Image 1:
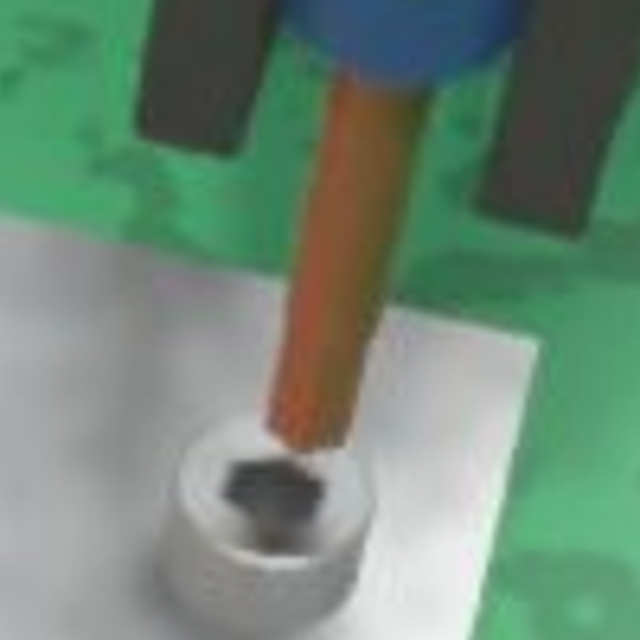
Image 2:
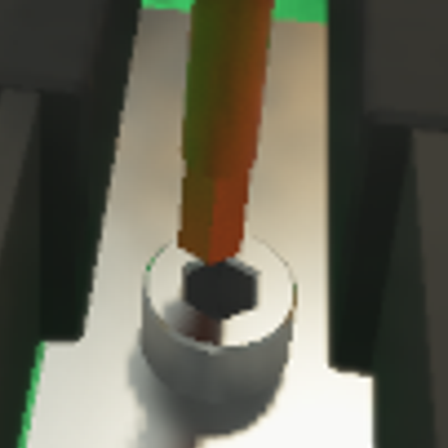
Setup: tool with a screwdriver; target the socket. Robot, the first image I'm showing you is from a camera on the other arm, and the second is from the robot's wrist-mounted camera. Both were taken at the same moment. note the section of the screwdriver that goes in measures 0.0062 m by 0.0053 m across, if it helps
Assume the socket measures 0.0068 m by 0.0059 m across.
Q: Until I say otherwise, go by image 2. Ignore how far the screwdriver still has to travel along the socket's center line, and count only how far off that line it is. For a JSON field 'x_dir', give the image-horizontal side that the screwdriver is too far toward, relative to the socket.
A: left
